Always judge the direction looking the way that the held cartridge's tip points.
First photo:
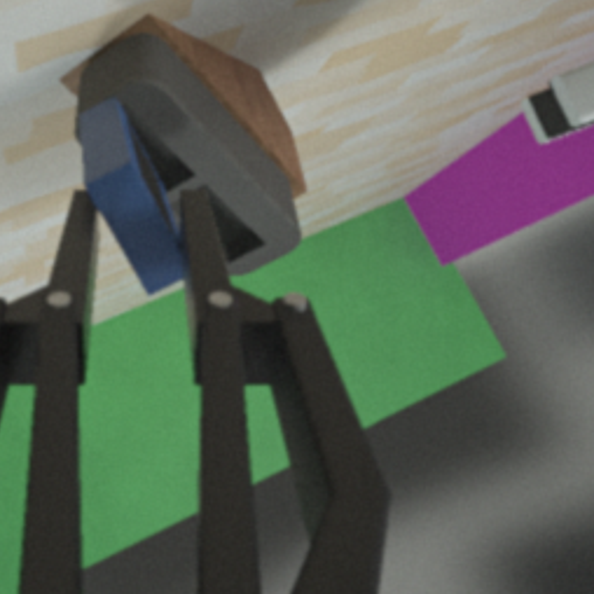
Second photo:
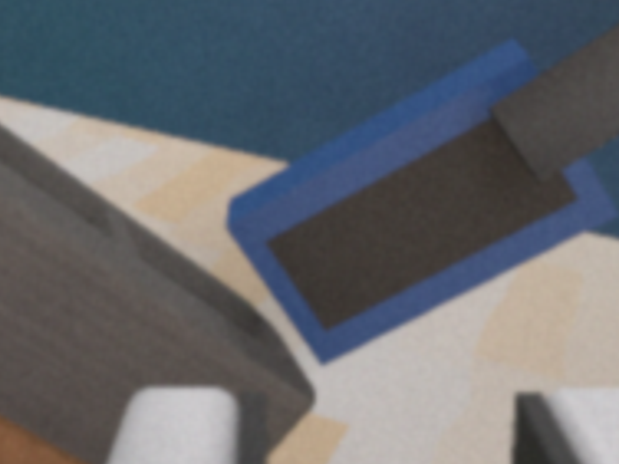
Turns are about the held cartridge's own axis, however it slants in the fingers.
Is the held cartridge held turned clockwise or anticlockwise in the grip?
Anticlockwise

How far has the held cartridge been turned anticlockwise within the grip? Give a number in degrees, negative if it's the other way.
27
